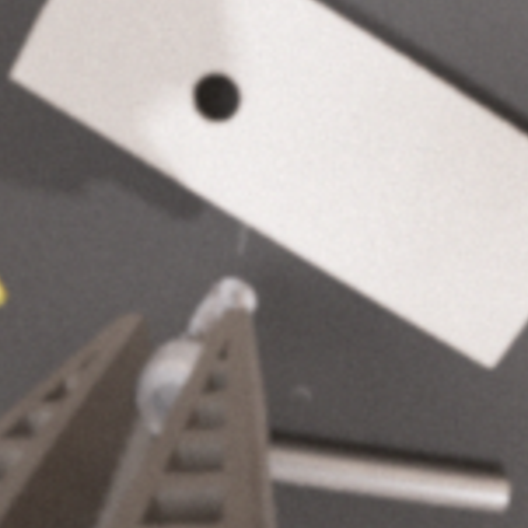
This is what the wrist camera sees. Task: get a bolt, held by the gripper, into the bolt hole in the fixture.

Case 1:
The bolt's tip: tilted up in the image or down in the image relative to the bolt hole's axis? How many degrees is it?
Hard to tell from this view: probably between 6 degrees up and 35 degrees down. A closer look or another angle would help.
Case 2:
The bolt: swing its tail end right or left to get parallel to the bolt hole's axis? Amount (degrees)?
Can't tell exactly from this view: somewhere between 24 degrees left and 18 degrees right. I'd look again from closer, or from another side.
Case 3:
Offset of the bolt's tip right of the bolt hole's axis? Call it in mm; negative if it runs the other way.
+2
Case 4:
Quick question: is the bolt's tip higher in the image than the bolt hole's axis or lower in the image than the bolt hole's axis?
lower
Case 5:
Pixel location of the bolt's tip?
[232, 299]
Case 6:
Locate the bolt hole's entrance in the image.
[216, 98]
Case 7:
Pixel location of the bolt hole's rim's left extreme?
[189, 99]
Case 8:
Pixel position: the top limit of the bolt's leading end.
[231, 278]
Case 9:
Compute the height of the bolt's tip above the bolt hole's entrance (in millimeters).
7
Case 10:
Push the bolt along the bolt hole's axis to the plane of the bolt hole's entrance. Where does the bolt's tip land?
[239, 286]
